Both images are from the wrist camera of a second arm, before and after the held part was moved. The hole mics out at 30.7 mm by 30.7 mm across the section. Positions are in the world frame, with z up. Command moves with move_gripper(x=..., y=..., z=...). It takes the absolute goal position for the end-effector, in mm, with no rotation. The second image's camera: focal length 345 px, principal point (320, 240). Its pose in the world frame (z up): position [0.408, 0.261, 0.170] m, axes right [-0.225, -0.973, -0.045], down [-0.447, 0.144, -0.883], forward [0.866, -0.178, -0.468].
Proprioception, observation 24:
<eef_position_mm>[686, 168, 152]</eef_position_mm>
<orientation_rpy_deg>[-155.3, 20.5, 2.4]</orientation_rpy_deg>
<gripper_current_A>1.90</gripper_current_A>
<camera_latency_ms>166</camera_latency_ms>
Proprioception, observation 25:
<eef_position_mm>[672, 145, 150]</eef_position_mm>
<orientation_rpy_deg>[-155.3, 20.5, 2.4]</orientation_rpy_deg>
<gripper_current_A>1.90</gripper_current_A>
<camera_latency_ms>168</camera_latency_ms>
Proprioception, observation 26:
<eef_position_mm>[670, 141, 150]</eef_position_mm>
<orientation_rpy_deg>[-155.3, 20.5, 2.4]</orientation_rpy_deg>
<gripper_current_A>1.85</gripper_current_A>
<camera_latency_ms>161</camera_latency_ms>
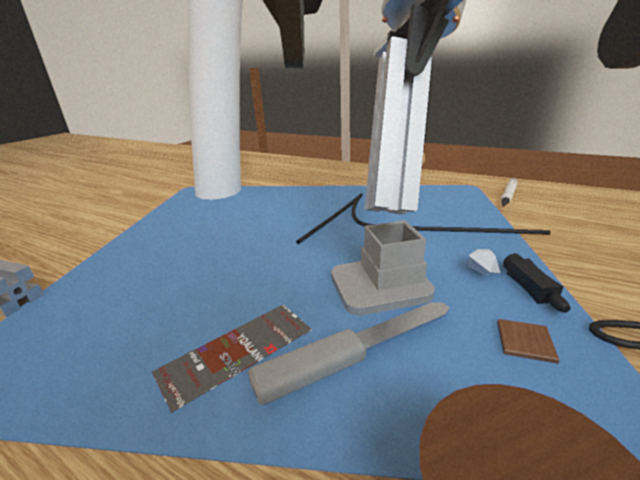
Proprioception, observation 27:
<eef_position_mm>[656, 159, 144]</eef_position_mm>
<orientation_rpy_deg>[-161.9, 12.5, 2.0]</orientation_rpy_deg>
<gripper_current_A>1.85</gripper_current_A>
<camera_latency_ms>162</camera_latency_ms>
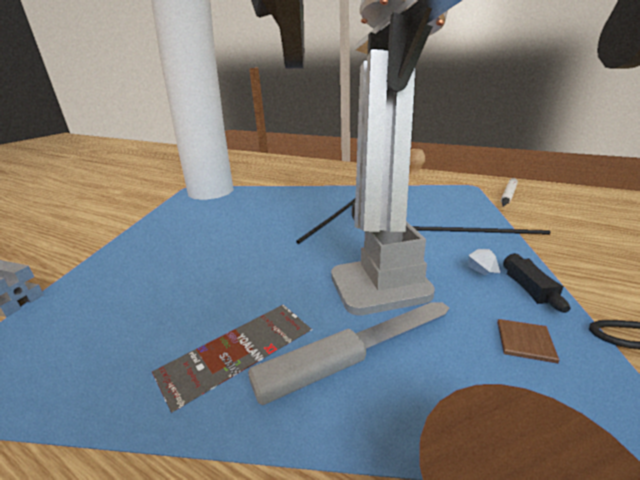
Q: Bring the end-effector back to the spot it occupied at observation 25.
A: move_gripper(x=672, y=145, z=150)

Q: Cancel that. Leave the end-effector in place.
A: move_gripper(x=656, y=159, z=144)
